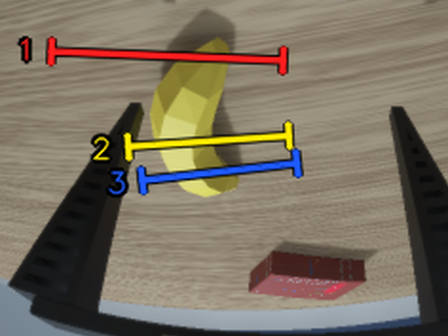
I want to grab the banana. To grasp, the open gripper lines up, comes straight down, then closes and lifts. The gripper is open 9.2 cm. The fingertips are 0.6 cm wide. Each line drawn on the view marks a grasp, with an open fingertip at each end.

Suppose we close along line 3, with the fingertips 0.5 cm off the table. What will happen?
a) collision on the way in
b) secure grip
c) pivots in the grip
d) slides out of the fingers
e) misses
b
